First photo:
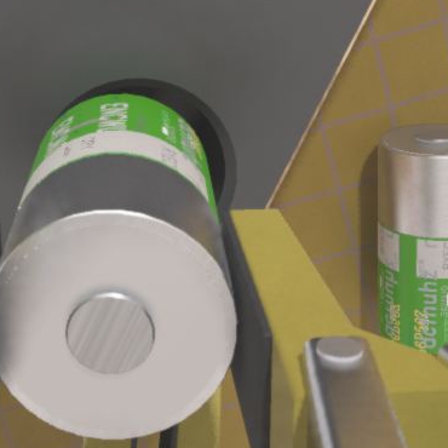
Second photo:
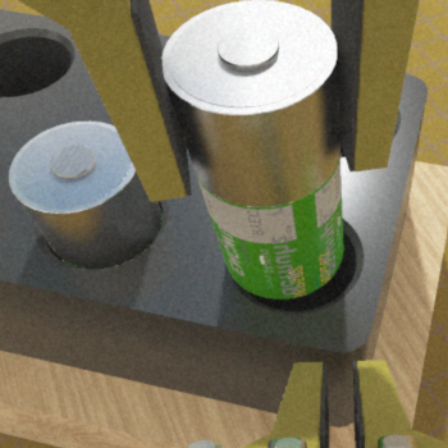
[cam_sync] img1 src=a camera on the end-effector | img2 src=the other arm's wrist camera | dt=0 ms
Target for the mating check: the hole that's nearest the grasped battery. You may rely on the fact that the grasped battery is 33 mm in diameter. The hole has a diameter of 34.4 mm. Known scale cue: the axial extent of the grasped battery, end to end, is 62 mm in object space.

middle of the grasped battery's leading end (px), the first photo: (121, 178)
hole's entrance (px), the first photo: (137, 175)
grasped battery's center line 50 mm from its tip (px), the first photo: (113, 293)
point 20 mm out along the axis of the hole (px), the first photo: (140, 212)
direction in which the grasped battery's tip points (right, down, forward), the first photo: [0.03, -0.29, 0.96]
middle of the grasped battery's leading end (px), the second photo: (284, 249)
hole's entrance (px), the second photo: (296, 255)
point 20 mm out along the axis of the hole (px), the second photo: (292, 208)
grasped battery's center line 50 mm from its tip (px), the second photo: (257, 100)
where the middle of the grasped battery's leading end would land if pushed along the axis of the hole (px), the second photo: (285, 255)
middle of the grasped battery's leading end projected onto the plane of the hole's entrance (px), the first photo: (120, 173)
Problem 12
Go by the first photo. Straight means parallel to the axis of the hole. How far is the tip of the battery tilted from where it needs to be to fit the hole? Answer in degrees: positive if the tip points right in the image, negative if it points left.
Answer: +2°
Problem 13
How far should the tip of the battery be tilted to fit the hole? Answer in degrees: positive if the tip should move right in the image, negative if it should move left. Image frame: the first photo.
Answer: -2°
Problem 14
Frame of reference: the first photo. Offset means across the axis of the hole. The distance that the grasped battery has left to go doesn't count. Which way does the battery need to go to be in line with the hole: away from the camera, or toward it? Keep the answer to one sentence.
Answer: It needs to go away from the camera.
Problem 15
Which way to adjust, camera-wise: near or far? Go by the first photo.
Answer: Far.
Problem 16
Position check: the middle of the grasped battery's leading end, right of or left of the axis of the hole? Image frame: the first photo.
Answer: left
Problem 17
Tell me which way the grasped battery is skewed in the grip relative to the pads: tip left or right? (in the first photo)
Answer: right
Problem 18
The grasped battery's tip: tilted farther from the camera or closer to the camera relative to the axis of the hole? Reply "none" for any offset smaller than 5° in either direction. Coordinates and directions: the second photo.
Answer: none
